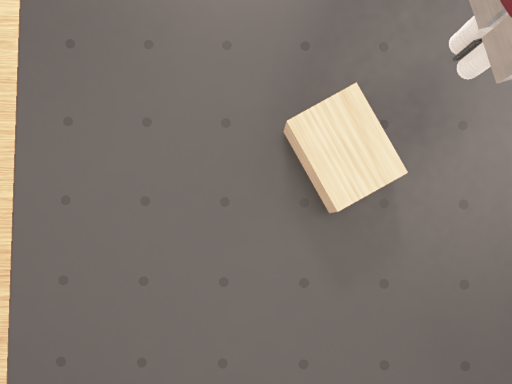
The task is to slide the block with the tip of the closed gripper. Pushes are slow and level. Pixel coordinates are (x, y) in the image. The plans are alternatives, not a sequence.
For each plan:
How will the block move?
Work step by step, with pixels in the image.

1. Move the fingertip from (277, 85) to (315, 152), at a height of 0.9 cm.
Center of mass: (342, 150)
Looking along the push, its line passes 1.4 cm right of the center of mass.
Pushing on the right turns it counterclockwise.
Answer: It slides, and turns counterclockwise by about 30° (seen from above).

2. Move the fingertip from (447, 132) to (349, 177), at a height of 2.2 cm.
Center of mass: (342, 150)
Looking along the push, its line passes 1.8 cm left of the center of mass.
Pushing on the left turns it clockwise.
Answer: It slides, and turns clockwise by about 40° (seen from above).

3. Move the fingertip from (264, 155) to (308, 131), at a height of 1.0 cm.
Center of mass: (342, 150)
Looking along the push, its line passes 2.3 cm left of the center of mass.
Pushing on the left turns it clockwise.
Answer: It slides, and turns clockwise by about 20° (seen from above).
